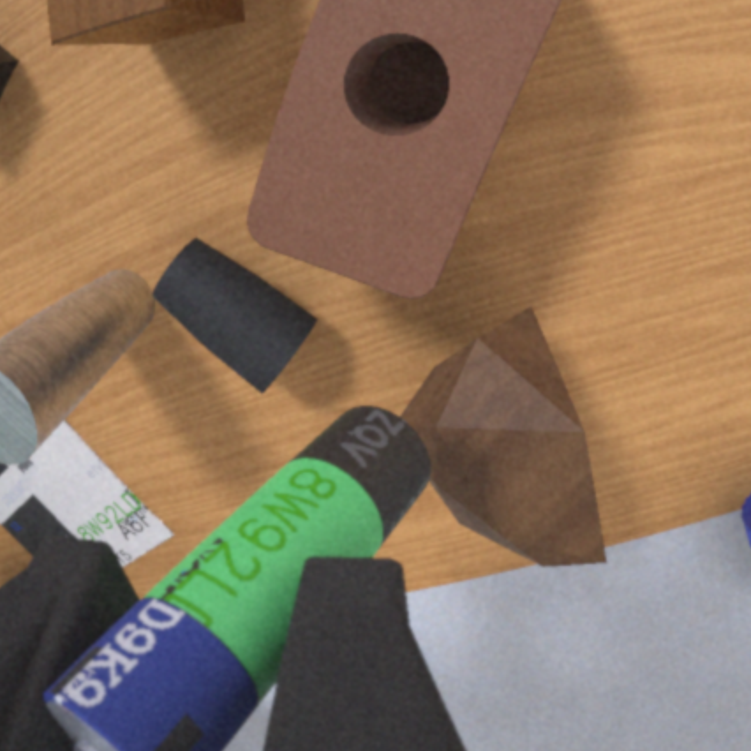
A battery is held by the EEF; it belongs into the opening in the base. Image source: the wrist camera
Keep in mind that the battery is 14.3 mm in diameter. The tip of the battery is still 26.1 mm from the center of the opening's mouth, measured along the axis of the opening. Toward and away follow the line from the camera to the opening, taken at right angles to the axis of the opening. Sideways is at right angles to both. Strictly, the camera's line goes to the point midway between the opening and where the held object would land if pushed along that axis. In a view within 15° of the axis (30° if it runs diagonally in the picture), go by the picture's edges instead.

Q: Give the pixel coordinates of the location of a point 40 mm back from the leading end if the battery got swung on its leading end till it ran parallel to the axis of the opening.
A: (329, 725)
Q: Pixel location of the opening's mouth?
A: (396, 84)
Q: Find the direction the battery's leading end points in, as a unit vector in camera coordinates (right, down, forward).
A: [0.36, -0.44, 0.82]
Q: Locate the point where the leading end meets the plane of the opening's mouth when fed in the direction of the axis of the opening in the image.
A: (400, 365)
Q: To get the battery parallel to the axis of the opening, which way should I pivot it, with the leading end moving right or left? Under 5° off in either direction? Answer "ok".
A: left
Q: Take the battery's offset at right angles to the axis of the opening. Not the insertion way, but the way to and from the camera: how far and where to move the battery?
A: 41 mm closer to the camera
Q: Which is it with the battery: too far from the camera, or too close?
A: Too far from the camera, 41 mm.
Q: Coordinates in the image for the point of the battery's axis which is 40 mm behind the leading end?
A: (174, 680)
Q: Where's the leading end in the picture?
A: (381, 453)
